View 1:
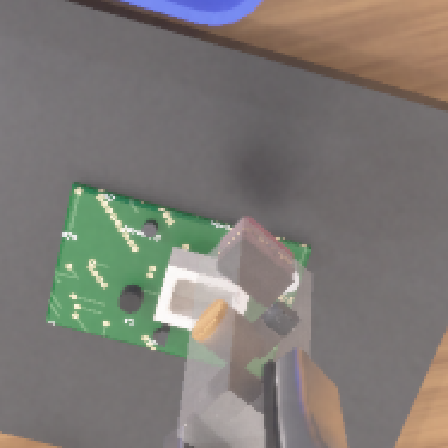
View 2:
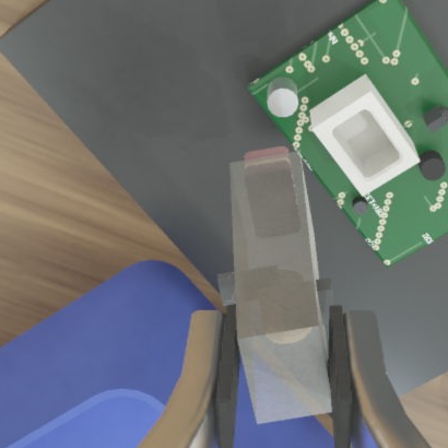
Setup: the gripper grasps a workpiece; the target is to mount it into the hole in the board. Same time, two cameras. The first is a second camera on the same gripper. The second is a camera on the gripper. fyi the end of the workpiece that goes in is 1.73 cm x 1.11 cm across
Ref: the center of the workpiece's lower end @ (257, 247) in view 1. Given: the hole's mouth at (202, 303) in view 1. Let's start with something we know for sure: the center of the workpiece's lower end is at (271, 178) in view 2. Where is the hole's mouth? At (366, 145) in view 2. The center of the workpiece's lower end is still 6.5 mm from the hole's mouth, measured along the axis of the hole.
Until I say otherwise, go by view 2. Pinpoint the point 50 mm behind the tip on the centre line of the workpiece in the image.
(279, 287)
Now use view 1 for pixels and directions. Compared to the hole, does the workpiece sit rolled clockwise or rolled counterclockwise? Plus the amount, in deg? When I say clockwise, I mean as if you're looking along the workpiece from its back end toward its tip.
Clockwise, 26 degrees
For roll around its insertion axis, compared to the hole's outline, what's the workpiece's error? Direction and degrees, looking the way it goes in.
Clockwise 26°
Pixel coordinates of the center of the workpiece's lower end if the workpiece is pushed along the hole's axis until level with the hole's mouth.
(257, 237)
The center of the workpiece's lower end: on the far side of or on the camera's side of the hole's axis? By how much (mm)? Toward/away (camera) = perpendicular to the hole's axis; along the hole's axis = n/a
Camera's side, 22 mm
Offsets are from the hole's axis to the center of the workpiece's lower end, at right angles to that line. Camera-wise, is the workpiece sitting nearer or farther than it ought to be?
nearer
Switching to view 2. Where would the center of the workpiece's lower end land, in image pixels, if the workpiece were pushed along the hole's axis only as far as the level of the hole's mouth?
(271, 166)
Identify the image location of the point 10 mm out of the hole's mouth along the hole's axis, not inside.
(370, 162)
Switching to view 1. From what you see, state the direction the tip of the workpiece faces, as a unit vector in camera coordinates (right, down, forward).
[0.04, -0.45, 0.89]
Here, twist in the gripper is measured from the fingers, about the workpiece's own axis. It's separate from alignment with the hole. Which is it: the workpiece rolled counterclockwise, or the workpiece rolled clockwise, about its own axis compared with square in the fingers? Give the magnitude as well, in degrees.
Counterclockwise, 9 degrees
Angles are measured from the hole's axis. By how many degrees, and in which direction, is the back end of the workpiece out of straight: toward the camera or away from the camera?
2°, away from the camera
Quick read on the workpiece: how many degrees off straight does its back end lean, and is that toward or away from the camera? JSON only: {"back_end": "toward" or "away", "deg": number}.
{"back_end": "away", "deg": 2}
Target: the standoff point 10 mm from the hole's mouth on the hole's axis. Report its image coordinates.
(199, 321)
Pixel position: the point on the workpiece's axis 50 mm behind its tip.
(249, 354)
